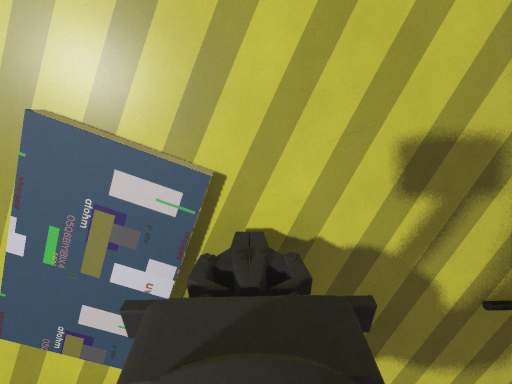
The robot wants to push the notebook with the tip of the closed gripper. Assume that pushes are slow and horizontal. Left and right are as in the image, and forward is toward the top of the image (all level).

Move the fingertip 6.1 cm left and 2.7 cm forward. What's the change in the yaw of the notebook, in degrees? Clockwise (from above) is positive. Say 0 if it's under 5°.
-24

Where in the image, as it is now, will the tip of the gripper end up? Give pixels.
(136, 204)

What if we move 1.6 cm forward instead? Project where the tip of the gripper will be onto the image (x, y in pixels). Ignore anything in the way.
(249, 221)

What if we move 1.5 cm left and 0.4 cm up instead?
(222, 250)

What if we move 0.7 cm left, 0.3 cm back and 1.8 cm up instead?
(235, 270)
